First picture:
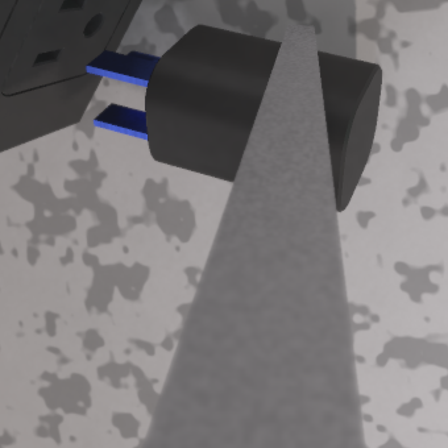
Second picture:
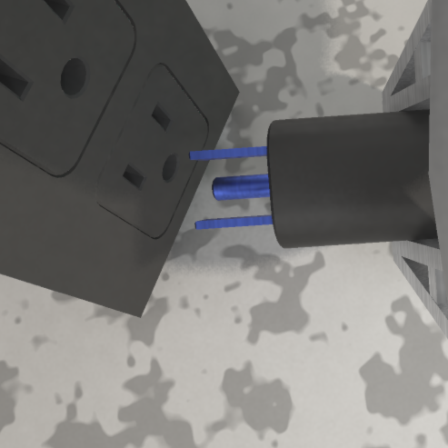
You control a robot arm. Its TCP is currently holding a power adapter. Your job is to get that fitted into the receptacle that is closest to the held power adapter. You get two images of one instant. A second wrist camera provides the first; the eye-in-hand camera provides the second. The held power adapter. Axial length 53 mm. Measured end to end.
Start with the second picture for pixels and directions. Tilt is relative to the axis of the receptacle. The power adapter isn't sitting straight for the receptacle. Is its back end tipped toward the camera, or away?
Away

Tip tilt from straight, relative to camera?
5° toward the camera.

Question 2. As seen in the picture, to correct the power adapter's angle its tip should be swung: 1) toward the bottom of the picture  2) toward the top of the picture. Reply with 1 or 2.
2

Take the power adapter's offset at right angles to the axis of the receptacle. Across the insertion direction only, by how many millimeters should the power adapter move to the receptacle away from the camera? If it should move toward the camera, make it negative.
+1.1 mm

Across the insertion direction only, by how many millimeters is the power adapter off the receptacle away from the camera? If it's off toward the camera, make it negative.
-1.1 mm

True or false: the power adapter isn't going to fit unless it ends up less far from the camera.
False

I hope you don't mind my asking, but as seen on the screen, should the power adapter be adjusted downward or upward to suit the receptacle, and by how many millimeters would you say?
Upward, 3.5 mm

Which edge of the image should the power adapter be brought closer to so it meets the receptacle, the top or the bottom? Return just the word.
top
